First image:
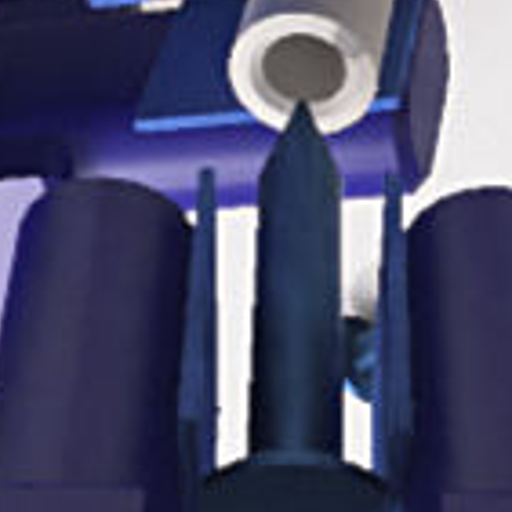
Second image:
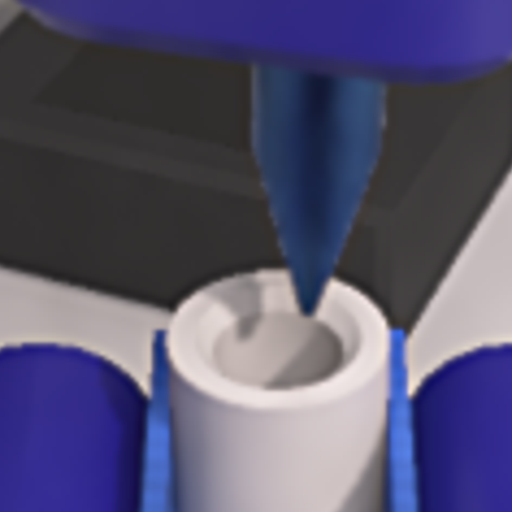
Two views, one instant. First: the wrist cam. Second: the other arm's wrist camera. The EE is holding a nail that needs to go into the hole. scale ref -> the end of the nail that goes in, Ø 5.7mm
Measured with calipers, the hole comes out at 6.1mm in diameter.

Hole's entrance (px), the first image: (302, 75)
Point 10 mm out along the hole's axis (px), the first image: (280, 163)
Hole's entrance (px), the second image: (278, 337)
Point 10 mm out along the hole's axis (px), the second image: (277, 157)
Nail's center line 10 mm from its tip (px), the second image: (318, 113)

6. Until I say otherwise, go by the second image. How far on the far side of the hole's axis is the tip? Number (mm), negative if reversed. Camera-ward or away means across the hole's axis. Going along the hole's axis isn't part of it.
0
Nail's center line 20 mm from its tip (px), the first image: (297, 301)
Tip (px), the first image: (301, 104)
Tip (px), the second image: (307, 311)
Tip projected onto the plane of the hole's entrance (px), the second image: (307, 339)

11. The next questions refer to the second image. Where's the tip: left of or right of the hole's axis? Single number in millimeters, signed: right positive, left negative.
1

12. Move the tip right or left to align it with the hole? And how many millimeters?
1 mm left
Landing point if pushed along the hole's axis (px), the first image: (305, 91)

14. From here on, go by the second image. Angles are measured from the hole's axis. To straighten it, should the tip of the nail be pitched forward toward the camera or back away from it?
The tip should be pitched back away from the camera.

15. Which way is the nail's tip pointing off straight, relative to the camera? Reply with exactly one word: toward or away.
toward
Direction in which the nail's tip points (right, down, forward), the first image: [0.00, -0.66, 0.75]

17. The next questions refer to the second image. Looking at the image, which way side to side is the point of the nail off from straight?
Left

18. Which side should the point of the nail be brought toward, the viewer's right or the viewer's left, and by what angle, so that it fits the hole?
The viewer's right, 2°

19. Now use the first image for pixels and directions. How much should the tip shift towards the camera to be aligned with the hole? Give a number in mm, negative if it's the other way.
1
